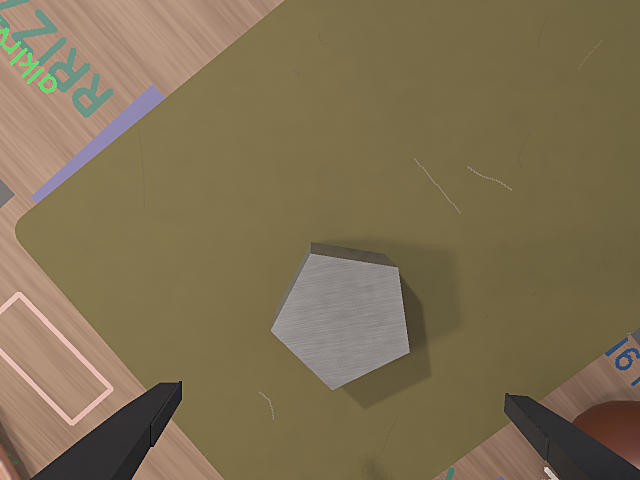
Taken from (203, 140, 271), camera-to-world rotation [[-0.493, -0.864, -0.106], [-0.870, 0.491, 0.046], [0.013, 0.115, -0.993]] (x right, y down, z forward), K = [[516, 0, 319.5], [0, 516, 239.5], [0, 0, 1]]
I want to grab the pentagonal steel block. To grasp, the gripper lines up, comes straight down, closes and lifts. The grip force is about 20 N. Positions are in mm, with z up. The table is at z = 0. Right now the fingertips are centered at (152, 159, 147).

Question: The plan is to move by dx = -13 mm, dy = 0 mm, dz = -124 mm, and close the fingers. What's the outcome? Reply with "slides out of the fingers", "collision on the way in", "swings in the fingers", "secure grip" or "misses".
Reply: secure grip

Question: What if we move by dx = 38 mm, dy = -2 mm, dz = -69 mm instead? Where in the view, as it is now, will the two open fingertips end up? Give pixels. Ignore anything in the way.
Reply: (178, 228) and (394, 237)

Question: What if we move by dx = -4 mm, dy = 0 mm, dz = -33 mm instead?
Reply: (216, 358) and (471, 368)
